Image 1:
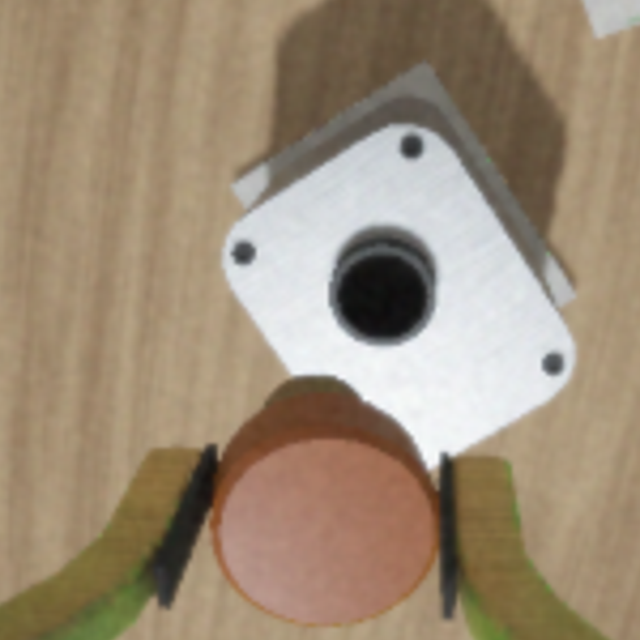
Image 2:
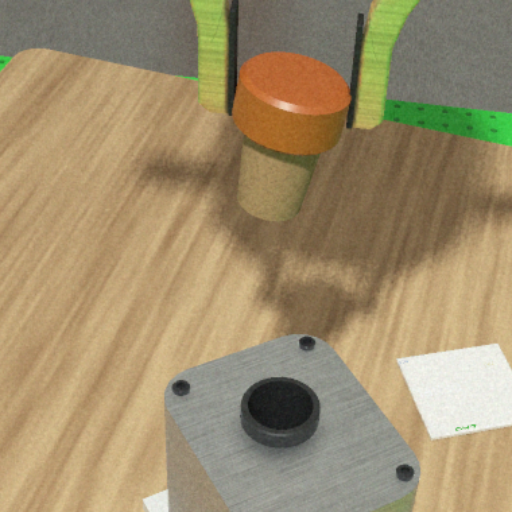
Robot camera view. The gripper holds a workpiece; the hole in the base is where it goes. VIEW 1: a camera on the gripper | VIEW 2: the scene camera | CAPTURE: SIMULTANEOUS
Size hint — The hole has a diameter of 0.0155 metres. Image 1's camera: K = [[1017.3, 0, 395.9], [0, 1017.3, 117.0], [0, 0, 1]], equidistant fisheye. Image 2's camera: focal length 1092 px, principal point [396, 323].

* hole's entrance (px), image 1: [382, 296]
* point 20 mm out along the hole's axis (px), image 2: [285, 345]
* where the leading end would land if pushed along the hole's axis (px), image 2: [258, 395]
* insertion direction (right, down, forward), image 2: [-0.12, 0.71, 0.69]
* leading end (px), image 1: [315, 424]
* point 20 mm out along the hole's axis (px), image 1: [377, 335]
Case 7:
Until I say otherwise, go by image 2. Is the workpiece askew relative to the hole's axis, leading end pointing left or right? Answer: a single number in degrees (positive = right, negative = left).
-8
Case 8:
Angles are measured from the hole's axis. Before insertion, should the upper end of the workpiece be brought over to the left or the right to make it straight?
left
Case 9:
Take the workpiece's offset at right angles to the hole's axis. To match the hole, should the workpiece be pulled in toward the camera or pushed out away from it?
Pulled in
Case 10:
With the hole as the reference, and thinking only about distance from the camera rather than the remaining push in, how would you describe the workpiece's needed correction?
Closer to the camera
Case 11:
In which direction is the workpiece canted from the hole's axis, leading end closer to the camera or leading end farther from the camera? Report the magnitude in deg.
closer, 3°
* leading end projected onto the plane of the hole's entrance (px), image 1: [350, 283]
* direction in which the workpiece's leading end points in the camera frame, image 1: [-0.11, -0.07, 0.99]
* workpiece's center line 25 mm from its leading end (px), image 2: [293, 94]
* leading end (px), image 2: [268, 201]
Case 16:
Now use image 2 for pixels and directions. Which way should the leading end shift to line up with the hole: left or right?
right
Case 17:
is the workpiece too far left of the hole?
yes
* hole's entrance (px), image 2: [280, 404]
